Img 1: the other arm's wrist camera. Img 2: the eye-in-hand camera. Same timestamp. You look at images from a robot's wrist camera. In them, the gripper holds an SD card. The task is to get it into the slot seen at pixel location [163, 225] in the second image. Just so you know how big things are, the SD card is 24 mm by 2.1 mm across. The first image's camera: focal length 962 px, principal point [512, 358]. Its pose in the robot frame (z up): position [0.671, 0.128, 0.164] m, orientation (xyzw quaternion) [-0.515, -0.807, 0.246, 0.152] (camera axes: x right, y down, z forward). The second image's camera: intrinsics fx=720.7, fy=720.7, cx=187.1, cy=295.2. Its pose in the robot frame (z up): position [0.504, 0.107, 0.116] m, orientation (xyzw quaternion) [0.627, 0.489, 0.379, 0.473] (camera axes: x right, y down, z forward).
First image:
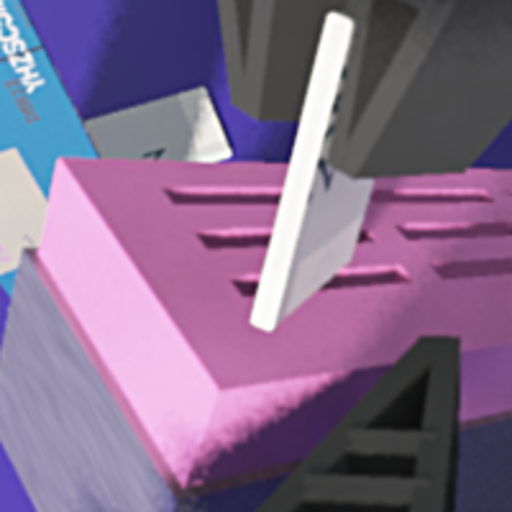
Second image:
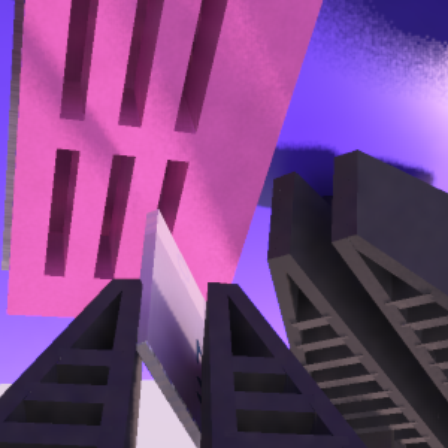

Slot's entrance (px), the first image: [327, 279]
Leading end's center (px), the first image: [305, 289]
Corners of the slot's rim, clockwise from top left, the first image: [227, 277], [399, 265], [414, 282], [242, 297]
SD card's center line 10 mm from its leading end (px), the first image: [327, 210]
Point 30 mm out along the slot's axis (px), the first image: [421, 57]
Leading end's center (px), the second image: [180, 264]
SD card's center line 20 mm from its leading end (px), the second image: [177, 343]
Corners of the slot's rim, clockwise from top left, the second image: [167, 159], [189, 162], [160, 282], [141, 281]
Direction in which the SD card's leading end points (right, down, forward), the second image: [0.02, -0.64, 0.77]
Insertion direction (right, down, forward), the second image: [-0.15, -0.67, 0.73]
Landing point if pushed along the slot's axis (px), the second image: [178, 256]
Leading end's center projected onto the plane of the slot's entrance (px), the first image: [299, 304]
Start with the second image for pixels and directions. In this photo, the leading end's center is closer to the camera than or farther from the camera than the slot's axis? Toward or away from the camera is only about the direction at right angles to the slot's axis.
Farther
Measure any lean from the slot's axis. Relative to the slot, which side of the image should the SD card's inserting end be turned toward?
Left
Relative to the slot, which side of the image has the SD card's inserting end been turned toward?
Right
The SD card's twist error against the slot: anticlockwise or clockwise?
The twist error is anticlockwise.
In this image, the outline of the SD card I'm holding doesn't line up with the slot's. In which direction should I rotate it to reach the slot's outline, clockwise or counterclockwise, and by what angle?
Clockwise, 34°.
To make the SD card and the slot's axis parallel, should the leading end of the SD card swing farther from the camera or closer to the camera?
Closer
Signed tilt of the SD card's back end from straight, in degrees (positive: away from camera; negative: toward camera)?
-4°
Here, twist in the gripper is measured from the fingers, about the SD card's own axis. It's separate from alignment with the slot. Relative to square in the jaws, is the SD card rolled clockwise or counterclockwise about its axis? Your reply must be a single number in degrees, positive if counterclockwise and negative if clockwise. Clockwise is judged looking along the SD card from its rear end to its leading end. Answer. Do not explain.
25
